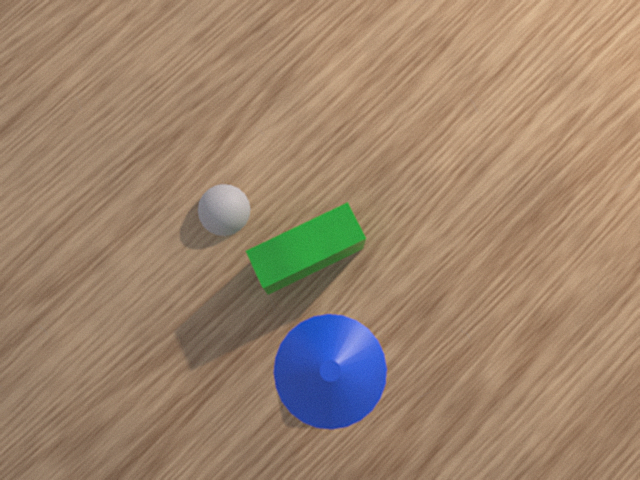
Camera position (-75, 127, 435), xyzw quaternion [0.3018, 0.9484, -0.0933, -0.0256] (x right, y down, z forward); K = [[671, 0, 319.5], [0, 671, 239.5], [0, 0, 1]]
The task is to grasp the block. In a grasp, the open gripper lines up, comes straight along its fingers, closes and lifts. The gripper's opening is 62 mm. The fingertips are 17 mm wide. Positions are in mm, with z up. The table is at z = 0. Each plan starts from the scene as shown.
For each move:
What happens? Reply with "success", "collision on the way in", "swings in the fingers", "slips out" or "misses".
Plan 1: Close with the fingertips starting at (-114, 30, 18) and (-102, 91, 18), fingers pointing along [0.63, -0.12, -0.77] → success
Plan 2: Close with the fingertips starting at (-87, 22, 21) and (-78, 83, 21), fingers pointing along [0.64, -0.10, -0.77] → success
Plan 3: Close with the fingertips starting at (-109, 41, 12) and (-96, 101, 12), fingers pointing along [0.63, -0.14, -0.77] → success
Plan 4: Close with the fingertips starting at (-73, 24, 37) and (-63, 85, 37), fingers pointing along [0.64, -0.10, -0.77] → success
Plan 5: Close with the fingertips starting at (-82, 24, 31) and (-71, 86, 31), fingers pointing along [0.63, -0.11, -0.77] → success
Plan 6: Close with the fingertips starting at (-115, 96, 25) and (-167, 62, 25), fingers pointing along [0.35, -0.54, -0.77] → slips out
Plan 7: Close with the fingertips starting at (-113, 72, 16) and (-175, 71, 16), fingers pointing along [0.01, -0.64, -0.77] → collision on the way in
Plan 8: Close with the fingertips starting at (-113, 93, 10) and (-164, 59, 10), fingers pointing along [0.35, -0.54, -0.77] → slips out
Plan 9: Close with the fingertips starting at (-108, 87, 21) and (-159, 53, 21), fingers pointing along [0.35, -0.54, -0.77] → slips out
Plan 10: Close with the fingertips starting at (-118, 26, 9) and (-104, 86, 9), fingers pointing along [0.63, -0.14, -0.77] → success
